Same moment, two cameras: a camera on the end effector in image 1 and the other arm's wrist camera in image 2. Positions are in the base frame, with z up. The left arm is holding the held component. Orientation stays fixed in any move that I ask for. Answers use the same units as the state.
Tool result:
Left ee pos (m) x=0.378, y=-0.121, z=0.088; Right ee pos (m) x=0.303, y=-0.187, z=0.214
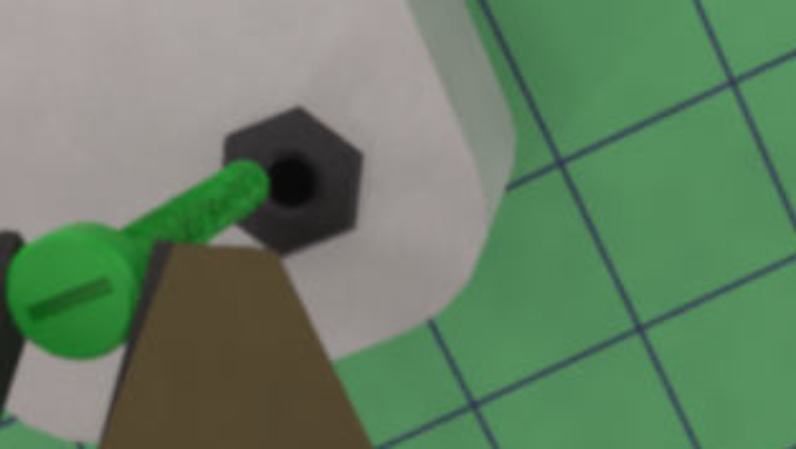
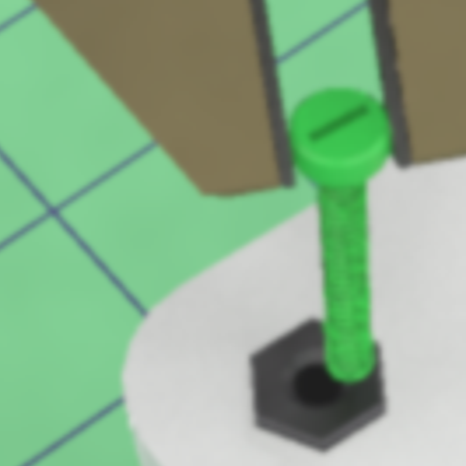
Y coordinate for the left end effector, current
-0.121
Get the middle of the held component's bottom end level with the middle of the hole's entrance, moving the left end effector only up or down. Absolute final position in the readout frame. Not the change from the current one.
x=0.378, y=-0.121, z=0.086
